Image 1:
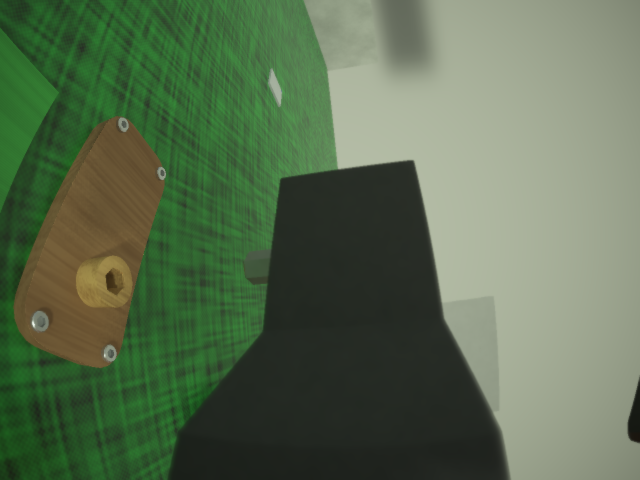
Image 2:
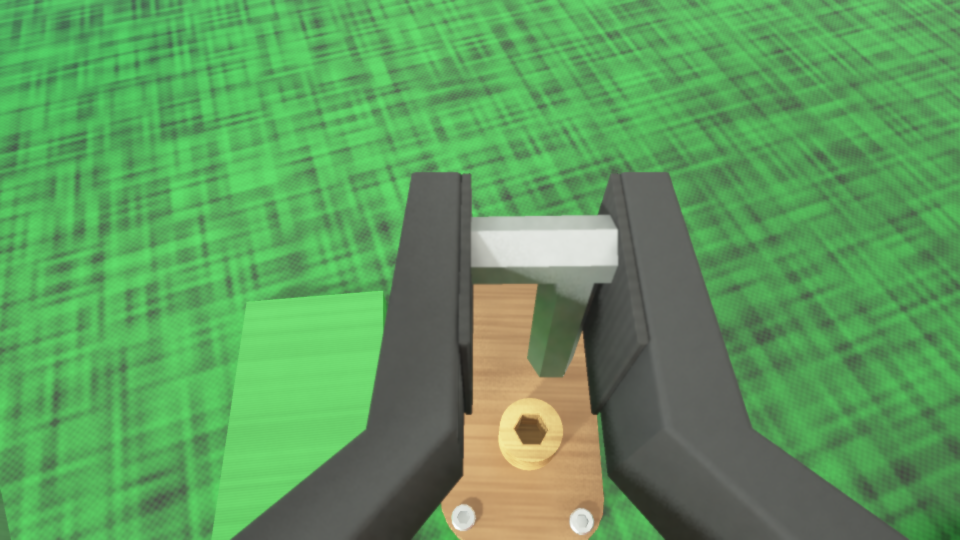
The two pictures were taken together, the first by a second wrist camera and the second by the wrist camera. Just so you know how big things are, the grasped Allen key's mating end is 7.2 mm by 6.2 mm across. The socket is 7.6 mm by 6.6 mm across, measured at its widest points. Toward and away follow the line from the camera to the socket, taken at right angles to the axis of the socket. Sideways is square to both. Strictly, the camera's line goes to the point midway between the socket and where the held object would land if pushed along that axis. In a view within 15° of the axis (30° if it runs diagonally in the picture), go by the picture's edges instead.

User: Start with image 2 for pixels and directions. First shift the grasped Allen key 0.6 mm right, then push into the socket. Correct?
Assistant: Yes. It's already straight, so go ahead.

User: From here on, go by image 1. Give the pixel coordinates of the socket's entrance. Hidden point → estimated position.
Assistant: (115, 281)

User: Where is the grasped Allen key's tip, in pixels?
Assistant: (249, 268)

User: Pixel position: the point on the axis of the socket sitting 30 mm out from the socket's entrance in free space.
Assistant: (204, 274)

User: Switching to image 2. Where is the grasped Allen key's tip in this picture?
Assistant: (549, 359)

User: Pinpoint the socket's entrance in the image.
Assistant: (531, 429)

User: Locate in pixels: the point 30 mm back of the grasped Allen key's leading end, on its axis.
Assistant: (574, 257)

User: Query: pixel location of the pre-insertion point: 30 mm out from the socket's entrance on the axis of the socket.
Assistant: (545, 384)

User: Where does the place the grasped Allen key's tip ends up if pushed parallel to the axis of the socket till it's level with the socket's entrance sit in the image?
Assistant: (528, 428)

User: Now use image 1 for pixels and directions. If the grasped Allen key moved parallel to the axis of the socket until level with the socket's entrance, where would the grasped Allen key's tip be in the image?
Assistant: (114, 279)

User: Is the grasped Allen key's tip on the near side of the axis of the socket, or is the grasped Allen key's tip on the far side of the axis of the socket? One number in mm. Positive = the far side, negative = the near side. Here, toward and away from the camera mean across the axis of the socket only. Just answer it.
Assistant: -0.4
